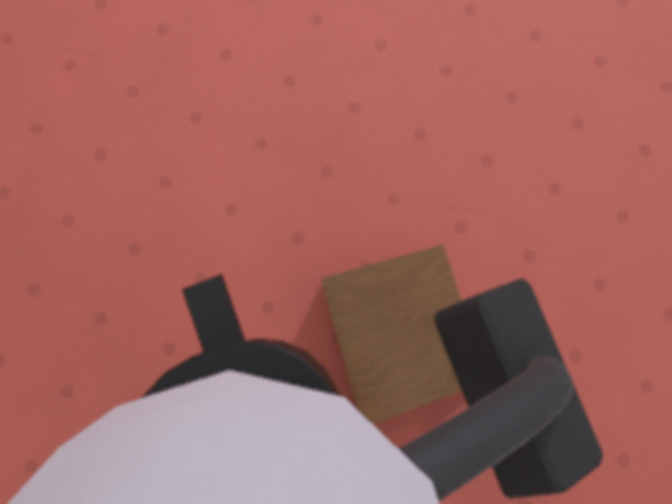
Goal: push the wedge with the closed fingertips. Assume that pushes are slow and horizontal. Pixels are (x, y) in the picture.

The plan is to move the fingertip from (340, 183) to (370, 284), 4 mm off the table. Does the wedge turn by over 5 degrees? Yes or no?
No
